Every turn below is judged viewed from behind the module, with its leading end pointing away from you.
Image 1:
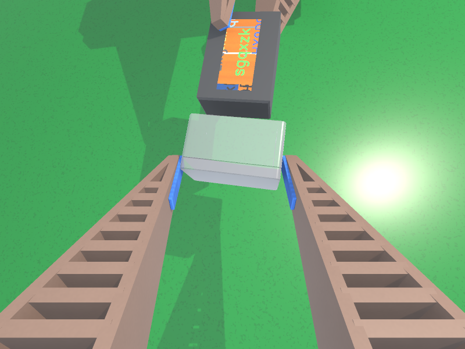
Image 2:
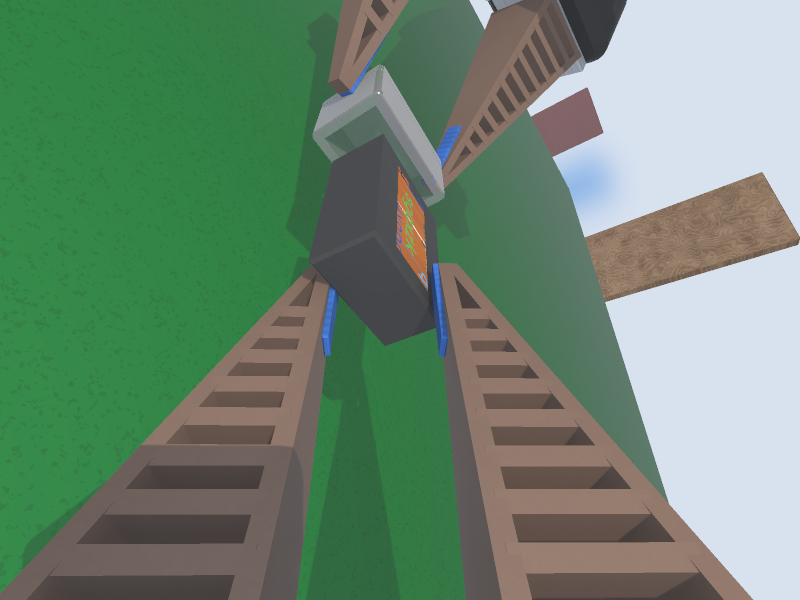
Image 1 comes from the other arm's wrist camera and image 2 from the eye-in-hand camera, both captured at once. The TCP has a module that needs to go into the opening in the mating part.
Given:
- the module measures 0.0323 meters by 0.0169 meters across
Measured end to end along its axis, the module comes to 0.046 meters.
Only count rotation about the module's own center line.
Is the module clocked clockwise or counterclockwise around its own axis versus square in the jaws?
Counterclockwise
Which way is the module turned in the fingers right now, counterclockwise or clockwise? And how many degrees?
Counterclockwise, 31 degrees
